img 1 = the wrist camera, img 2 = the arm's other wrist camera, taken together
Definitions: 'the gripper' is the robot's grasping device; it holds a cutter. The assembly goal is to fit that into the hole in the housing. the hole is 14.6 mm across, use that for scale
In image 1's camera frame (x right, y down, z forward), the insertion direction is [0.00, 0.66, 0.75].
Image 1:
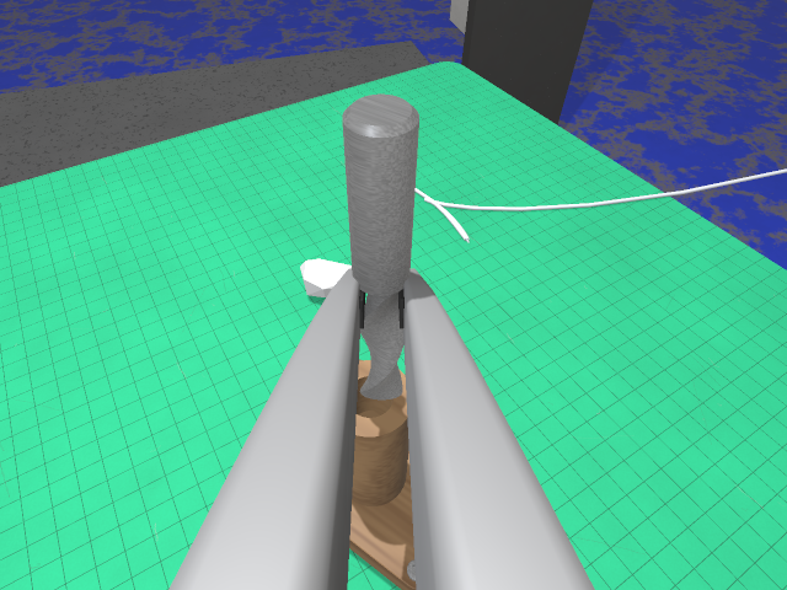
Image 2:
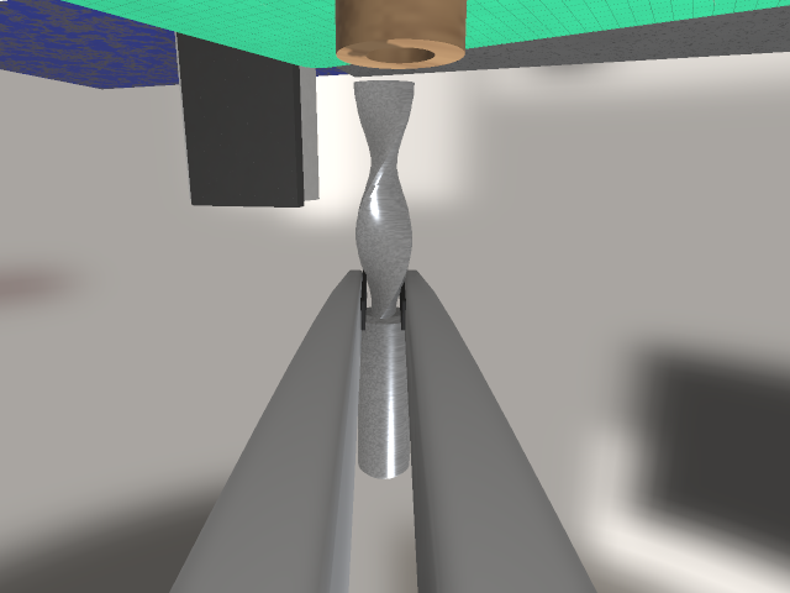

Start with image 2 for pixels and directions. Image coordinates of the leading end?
(383, 82)
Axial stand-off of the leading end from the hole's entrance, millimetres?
5.5 mm
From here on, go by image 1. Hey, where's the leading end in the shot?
(381, 391)
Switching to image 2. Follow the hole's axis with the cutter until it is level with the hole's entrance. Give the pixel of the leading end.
(383, 54)
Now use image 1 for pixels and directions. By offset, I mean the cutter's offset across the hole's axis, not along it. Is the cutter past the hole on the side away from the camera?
No
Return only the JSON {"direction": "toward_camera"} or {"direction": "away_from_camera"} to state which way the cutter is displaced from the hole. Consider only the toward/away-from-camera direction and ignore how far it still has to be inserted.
{"direction": "toward_camera"}
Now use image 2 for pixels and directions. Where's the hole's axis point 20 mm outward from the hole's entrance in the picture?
(399, 154)
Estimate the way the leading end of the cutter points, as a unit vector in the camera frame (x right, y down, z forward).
[0.00, -0.97, -0.23]
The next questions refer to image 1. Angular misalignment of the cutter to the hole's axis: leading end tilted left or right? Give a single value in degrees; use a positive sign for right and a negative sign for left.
0
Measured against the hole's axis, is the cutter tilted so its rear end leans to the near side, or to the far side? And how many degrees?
0°
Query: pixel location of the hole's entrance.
(370, 396)
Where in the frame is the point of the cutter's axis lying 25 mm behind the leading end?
(381, 342)
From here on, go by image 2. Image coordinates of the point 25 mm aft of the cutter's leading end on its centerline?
(383, 203)
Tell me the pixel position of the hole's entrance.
(400, 55)
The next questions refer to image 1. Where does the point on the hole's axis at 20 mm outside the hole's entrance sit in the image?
(368, 360)
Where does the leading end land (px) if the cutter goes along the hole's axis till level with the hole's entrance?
(381, 400)
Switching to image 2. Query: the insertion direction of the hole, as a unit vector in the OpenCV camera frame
[0.00, -0.97, -0.23]
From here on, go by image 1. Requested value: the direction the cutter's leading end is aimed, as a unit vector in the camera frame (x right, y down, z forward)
[0.00, 0.66, 0.75]
